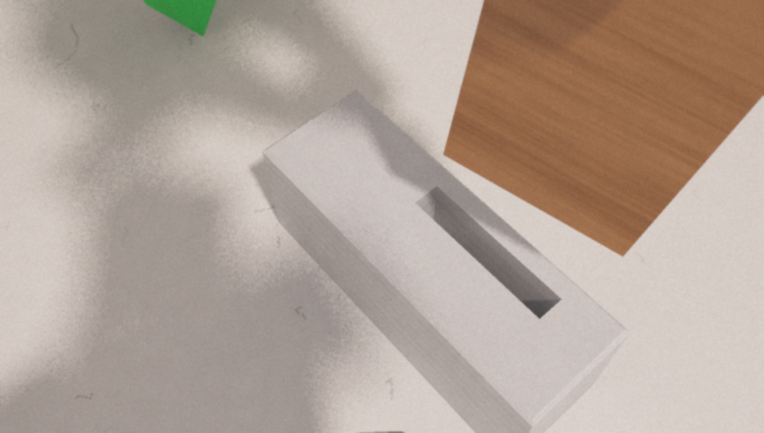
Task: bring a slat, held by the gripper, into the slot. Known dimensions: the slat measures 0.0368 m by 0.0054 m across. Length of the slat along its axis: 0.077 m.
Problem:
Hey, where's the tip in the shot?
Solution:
[536, 194]
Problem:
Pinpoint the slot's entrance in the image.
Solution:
[485, 249]
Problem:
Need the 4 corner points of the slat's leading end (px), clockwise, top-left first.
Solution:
[456, 135], [634, 234], [622, 257], [442, 155]
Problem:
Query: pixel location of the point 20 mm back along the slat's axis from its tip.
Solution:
[569, 132]
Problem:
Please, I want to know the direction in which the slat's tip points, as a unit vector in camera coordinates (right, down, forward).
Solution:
[-0.07, 0.46, 0.88]
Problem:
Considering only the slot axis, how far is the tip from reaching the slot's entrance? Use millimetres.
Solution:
30 mm
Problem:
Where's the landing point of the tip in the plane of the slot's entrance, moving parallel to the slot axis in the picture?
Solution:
[512, 270]
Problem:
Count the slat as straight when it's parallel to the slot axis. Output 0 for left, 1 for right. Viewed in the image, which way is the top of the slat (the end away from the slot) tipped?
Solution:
1
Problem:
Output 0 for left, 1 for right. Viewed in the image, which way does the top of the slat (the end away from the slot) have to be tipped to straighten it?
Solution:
0
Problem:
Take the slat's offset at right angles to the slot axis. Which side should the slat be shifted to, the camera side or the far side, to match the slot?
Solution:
The far side, 3 mm.
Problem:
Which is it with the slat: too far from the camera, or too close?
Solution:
Too close to the camera, 3 mm.
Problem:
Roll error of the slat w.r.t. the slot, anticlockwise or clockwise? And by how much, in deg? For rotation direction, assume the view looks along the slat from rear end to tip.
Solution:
Anticlockwise, 17 degrees
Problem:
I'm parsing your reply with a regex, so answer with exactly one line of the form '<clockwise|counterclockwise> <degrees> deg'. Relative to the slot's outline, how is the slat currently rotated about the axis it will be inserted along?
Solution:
counterclockwise 17 deg
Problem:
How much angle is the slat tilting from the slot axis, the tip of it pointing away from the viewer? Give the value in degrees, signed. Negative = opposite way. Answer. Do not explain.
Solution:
3
